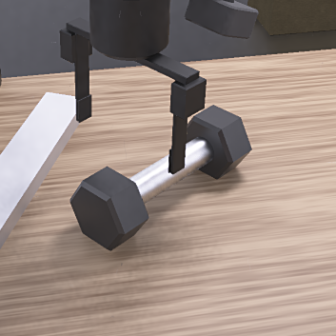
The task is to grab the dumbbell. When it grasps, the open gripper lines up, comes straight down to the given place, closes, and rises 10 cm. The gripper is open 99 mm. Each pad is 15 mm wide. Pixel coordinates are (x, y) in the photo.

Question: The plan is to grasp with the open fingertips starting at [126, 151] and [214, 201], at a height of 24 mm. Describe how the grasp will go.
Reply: It's held firmly, and lifts cleanly.
